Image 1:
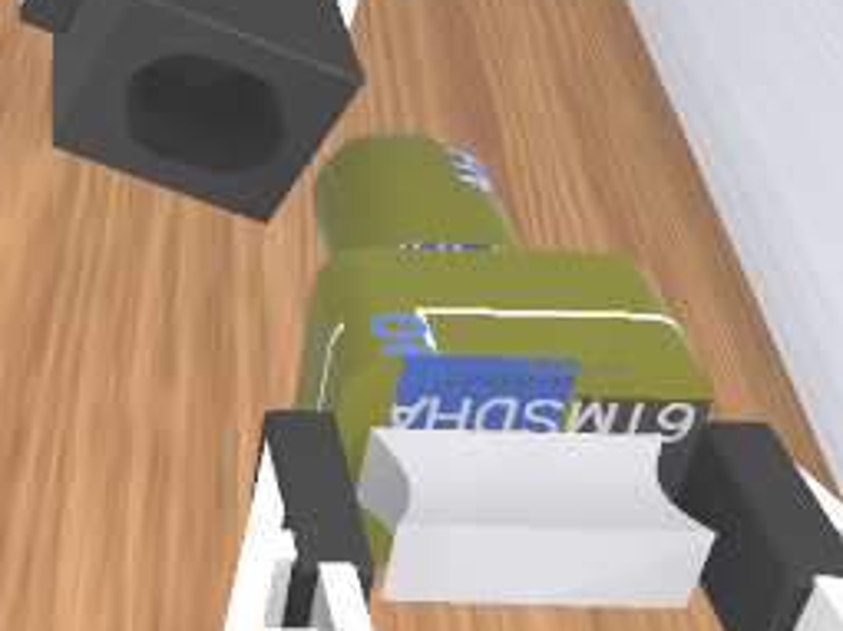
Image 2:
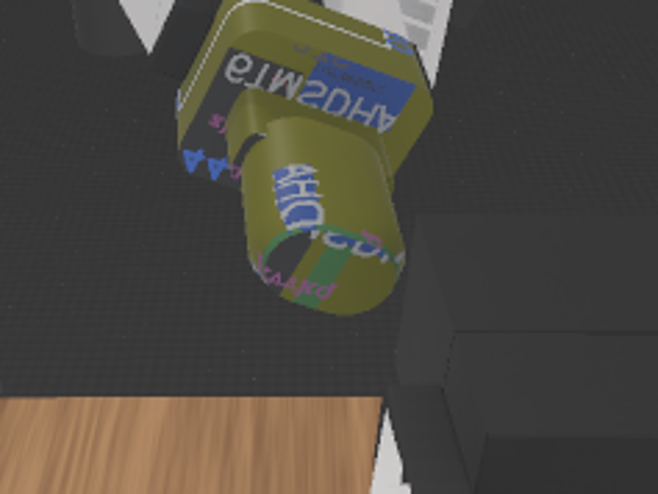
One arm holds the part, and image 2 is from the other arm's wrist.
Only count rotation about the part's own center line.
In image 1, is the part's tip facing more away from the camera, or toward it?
away
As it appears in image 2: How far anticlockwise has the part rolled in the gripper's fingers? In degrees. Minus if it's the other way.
0
